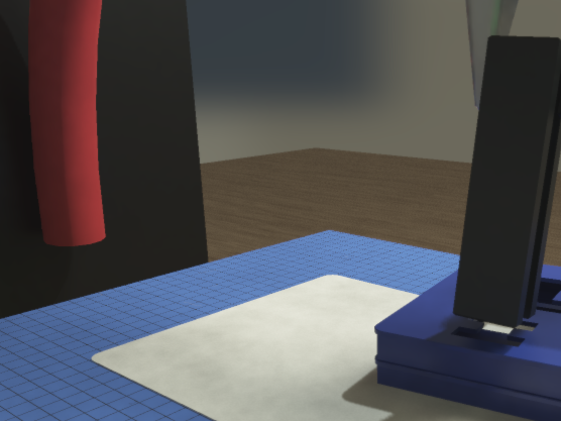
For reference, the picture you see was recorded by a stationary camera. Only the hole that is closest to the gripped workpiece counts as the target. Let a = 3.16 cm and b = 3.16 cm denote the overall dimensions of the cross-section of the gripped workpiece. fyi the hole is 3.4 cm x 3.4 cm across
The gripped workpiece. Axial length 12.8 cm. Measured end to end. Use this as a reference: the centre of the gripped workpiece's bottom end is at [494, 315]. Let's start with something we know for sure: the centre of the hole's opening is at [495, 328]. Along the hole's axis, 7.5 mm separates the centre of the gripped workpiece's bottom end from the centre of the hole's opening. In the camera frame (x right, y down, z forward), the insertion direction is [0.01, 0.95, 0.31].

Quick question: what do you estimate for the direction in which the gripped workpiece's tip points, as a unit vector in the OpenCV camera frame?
[-0.10, 0.97, 0.22]
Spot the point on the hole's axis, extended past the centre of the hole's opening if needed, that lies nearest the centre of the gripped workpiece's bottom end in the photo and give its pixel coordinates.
[496, 314]
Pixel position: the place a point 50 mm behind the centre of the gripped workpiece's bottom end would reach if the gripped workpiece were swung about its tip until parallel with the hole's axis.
[499, 215]
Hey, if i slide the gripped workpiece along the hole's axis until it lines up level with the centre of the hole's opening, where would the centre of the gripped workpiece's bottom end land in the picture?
[493, 330]
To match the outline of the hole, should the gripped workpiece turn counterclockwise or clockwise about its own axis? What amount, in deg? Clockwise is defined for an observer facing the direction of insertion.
0°
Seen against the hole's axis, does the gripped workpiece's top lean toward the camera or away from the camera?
away
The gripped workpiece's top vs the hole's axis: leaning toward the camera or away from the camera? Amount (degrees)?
away, 6°
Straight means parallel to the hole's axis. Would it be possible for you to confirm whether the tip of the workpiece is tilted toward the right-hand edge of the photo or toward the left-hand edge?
It is tilted toward the left-hand edge.
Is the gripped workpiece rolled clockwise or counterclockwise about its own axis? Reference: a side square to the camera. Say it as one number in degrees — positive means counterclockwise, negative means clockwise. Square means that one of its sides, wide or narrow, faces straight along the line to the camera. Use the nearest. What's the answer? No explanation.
-17
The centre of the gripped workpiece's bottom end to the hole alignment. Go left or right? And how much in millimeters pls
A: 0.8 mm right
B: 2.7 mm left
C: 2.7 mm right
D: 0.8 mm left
A
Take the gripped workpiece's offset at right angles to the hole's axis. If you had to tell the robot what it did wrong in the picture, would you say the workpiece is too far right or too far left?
I'd say it's too far left.
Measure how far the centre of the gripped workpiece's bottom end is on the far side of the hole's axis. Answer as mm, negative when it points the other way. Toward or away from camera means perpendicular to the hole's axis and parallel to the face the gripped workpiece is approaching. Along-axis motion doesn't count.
-2.0
